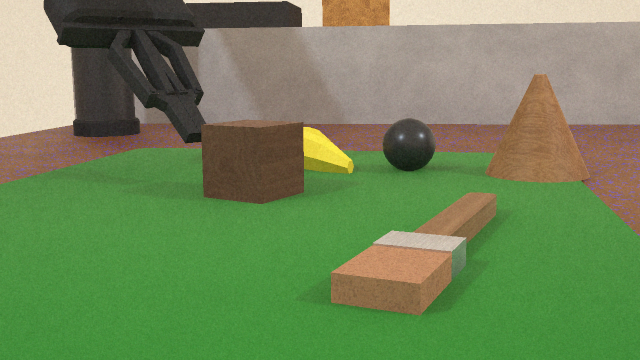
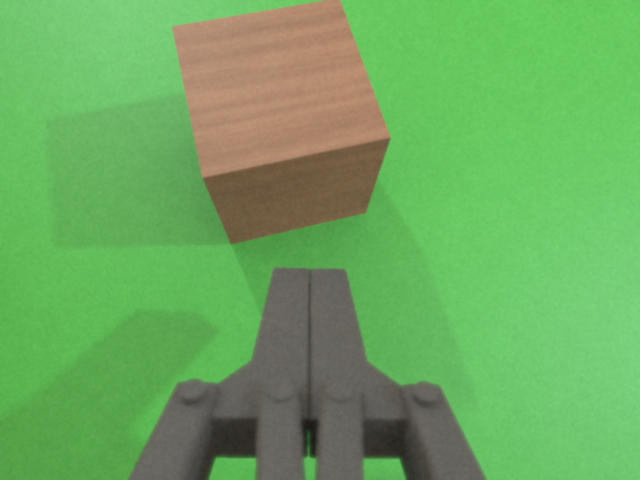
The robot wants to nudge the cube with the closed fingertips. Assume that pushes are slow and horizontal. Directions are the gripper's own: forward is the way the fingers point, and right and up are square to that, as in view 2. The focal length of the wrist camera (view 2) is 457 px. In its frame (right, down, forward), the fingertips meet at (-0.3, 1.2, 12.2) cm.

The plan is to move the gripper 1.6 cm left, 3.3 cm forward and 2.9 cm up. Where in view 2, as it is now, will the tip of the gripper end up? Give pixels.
(257, 140)

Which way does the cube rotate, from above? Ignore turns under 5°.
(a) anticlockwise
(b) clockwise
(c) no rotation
b

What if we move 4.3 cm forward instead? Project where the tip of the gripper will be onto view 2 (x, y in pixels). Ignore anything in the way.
(309, 215)

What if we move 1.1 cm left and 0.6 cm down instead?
(267, 301)

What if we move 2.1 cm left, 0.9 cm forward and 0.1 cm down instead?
(236, 267)

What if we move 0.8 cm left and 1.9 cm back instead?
(273, 330)
